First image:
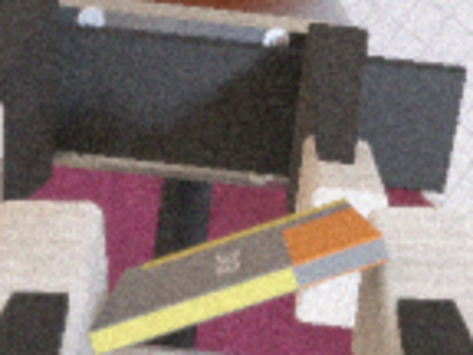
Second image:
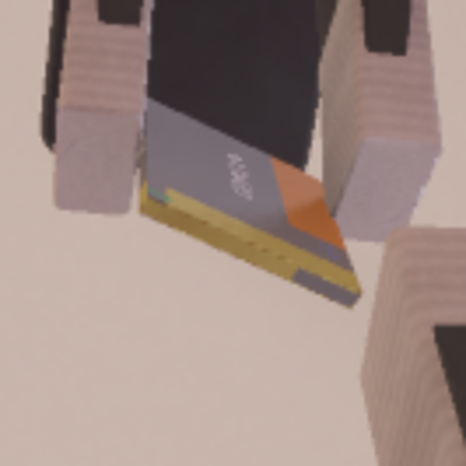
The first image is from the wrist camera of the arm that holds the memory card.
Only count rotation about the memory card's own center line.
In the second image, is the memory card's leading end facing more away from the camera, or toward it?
toward
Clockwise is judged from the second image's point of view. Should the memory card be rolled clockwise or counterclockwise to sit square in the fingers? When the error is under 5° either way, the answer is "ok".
counterclockwise
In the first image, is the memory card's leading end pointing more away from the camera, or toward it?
away
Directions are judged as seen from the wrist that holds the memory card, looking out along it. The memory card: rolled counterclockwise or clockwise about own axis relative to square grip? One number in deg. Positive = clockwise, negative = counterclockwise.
-20
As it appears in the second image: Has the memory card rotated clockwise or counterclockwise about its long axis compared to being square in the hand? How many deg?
clockwise, 20°
